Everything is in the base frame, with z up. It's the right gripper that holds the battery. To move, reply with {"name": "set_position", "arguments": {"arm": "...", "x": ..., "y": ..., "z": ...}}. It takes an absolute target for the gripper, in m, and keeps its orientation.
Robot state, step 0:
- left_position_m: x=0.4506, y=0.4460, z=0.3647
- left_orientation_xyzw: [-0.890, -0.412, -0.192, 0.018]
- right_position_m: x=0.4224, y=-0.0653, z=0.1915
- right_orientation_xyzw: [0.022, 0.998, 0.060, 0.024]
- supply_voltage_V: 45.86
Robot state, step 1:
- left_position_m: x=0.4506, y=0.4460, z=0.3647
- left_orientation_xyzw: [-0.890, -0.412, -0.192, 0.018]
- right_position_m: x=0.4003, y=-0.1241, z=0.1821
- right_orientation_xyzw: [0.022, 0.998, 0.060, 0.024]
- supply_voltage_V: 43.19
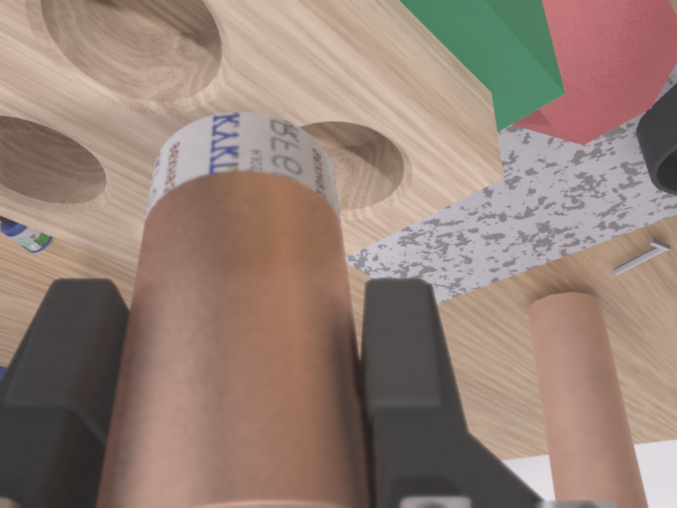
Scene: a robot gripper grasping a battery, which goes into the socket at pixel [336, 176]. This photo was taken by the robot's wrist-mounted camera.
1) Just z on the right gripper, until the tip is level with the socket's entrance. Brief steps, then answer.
Now at x=0.4003, y=-0.1241, z=0.1821
Move by x=0.0000, y=0.0000, z=-0.0240
x: 0.4003 + 0.0000 = 0.4003
y: -0.1241 + 0.0000 = -0.1241
z: 0.1821 - 0.0240 = 0.1581
=> {"name": "set_position", "arguments": {"arm": "right", "x": 0.4003, "y": -0.1241, "z": 0.1581}}
